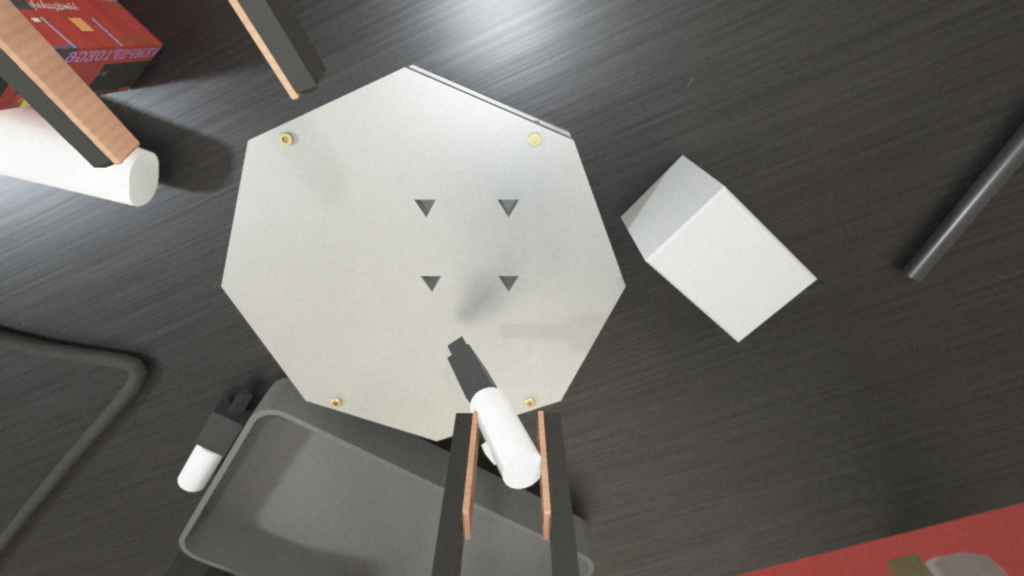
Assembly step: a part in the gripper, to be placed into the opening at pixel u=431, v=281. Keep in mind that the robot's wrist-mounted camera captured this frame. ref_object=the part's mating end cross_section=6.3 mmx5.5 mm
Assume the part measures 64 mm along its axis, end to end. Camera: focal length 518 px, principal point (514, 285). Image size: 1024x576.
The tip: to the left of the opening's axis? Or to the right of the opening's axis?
Right
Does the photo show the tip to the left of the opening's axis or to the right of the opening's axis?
Right
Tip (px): (457, 343)
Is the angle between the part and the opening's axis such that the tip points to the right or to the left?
Left
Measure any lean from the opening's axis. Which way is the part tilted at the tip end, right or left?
Left
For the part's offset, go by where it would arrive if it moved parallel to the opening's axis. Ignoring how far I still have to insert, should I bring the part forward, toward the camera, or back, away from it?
I should bring it forward.
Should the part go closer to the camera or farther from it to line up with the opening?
Closer
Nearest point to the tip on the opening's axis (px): (427, 293)
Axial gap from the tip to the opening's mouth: 9 mm
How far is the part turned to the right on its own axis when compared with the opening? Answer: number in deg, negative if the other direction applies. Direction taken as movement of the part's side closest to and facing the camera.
-27
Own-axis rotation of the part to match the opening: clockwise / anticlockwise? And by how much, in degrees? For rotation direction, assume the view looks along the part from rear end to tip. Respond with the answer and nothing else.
27° clockwise
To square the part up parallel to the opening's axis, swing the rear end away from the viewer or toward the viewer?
Away
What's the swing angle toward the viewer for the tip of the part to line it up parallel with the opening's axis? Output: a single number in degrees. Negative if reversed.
6
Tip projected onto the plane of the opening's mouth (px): (459, 330)
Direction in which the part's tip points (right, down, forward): [-0.36, -0.41, 0.84]
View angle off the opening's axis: 27°
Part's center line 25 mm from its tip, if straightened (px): (449, 387)
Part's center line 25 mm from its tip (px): (478, 383)
